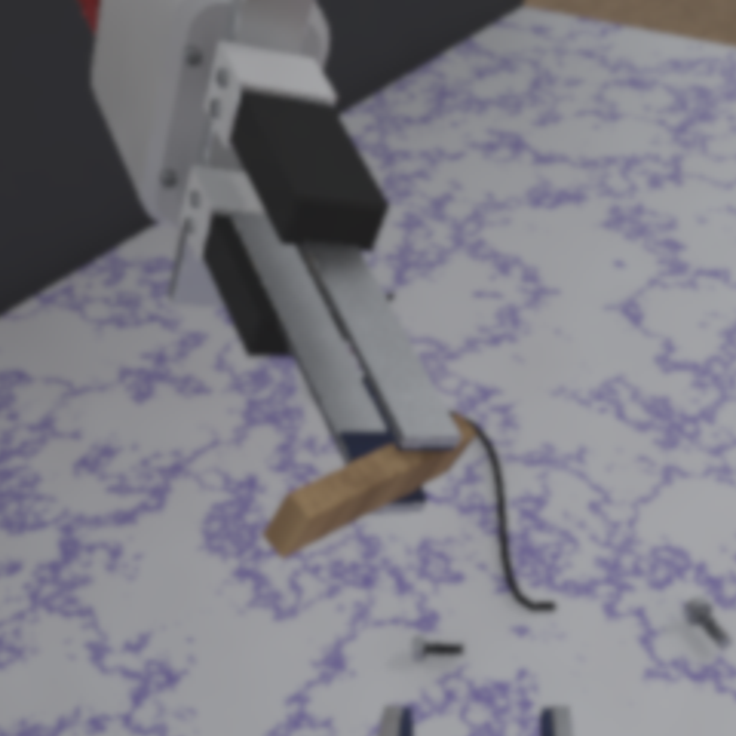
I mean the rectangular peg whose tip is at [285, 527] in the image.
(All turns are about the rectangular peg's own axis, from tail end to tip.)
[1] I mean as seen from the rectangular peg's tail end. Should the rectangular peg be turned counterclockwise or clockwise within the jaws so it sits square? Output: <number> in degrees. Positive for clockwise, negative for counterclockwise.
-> 8
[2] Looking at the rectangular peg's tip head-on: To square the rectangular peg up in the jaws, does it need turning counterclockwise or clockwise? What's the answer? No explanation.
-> counterclockwise
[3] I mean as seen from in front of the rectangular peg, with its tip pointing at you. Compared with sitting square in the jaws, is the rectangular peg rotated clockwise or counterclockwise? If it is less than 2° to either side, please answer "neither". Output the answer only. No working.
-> clockwise
